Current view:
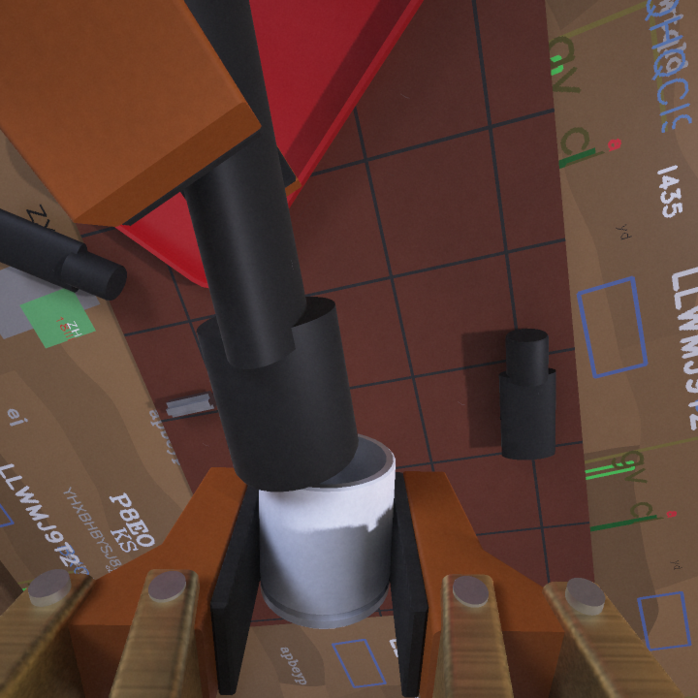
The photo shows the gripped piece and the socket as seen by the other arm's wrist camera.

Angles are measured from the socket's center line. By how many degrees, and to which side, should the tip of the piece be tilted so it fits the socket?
10.9° to the left
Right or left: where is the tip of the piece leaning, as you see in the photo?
right
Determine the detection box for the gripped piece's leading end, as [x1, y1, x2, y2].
[238, 425, 356, 491]
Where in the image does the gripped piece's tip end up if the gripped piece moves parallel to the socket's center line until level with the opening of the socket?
(297, 467)
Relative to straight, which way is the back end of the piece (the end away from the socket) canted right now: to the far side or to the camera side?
Camera side
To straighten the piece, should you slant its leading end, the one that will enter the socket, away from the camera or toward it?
toward
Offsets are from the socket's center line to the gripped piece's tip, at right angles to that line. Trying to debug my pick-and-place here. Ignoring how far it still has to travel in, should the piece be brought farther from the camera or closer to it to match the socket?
Farther
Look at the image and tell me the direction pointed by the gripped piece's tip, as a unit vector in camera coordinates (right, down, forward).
[0.15, 0.93, 0.32]
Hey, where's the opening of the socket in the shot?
(327, 455)
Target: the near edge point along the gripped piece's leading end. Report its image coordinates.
(296, 490)
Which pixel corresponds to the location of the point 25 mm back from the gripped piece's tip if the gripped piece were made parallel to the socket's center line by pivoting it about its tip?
(298, 304)
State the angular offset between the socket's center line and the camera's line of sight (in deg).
65.1
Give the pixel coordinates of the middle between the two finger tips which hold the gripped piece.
(231, 197)
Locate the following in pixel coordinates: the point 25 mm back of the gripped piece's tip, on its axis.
(265, 310)
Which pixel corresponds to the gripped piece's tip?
(297, 454)
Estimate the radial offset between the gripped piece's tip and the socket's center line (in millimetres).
6.9
